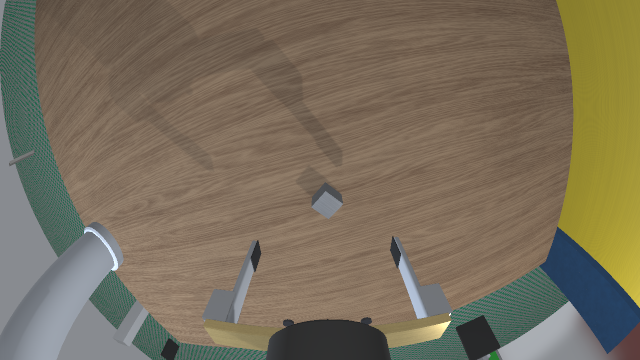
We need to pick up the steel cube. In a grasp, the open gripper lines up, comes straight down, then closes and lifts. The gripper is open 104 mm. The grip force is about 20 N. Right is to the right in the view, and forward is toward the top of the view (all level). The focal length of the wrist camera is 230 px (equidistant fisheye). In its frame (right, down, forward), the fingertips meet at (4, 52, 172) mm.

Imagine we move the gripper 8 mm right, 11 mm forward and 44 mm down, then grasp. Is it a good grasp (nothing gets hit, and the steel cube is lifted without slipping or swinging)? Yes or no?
Yes

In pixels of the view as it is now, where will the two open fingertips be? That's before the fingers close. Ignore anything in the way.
(277, 208) and (388, 204)

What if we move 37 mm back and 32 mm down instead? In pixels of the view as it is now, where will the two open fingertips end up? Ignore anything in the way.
(272, 256) and (377, 253)

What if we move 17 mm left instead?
(239, 245) and (370, 244)
